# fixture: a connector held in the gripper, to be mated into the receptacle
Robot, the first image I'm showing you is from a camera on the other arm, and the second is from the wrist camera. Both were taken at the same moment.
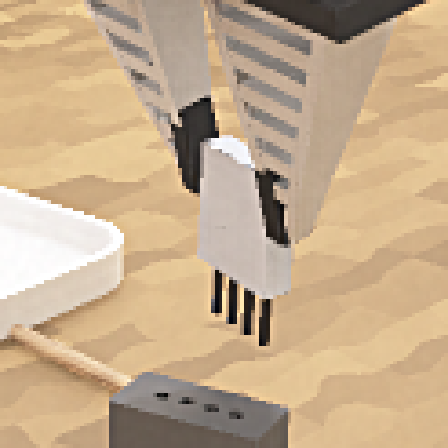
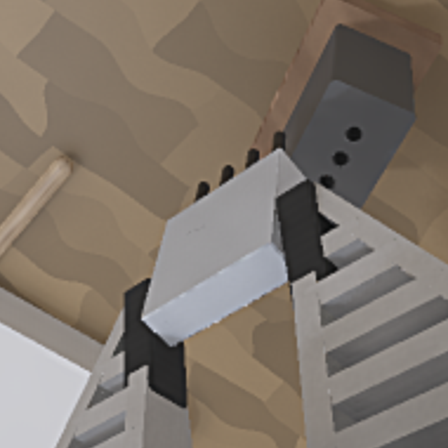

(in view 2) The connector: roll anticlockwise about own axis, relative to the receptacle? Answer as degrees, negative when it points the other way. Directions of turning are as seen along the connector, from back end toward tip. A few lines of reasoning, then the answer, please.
Across its tip, its midline runs from (236, 157) to (244, 167)
Matched to the receptacle, that would run from (234, 160) to (246, 164)
So it's rolled about 29° clockwise
=> -29
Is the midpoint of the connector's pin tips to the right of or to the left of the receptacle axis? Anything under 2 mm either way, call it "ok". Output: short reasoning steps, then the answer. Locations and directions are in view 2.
Tip at (240, 162), receptacle at (333, 171)
Gap along the axis ≈ 9.4 mm
Pushed straight in, it lands at (247, 134)
Its miss has a component of 90.4 px to the left
Scale that way ≈ 5.98 px/mm
Offset = 90.4 / 5.98 = 15.1 mm
=> left
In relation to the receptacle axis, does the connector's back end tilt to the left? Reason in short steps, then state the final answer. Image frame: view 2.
Tip at (240, 162)
30 mm back along its center line: (221, 275)
If it were straight, that would be at (213, 277)
The difference has a component of 8.3 px to the right
At about 7.62 px/mm, that's 8.3 / 7.62 = 1.1 mm
Its back end leans asin(1.1 / 30) = 2° that way, so its tip points to the left
=> no
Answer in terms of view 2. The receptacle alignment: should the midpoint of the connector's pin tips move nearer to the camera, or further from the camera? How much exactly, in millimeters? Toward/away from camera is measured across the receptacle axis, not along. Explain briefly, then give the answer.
View 2: tip at (240, 162), receptacle at (333, 171)
View 1: tip at (239, 327), receptacle at (198, 404)
Let g be the gap along the axis, d the offset away from view 2's camera, and s the offset to the right in view 2
s ≈ -15.1 mm
In view 2 it looks -0.6 mm out along the axis: 0.51 g + 0.86 d + 0.09 s = -0.6
In view 1 it looks 14.7 mm out along the axis: 0.9 g + 0.07 d - 0.44 s = 14.7
Solving: g = 9.3 mm, d = -4.6 mm
=> further, 4.6 mm
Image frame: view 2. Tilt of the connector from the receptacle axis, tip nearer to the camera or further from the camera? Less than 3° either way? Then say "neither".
neither
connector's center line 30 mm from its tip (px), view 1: (248, 180)
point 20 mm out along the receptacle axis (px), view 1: (202, 304)
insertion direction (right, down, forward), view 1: [0.00, 0.93, 0.37]
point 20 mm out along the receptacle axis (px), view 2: (328, 239)
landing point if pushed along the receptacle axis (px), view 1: (237, 372)
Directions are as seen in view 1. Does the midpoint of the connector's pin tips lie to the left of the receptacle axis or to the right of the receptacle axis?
right
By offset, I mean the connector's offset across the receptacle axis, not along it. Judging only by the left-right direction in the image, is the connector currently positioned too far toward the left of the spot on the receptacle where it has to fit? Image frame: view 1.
No
